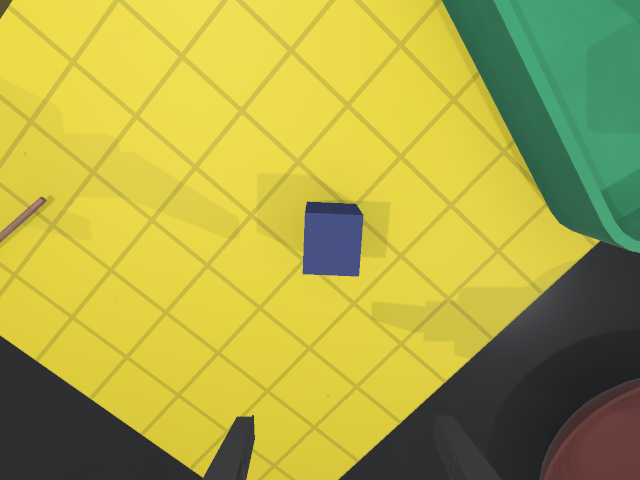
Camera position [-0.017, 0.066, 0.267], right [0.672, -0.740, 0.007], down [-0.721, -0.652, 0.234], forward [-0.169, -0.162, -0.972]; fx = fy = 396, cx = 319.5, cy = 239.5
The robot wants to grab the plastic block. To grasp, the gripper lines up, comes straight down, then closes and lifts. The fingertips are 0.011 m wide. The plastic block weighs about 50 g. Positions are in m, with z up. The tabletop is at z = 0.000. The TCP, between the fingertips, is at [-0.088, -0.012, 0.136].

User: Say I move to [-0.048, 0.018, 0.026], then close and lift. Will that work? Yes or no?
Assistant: Yes

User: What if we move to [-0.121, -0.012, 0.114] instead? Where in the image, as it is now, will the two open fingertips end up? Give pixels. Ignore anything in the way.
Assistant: [214, 440] and [367, 439]

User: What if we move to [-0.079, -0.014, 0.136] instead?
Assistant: [274, 414] and [455, 413]

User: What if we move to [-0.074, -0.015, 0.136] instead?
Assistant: [284, 408] and [466, 407]

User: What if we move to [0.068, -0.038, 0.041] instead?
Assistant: [494, 157] and [616, 157]
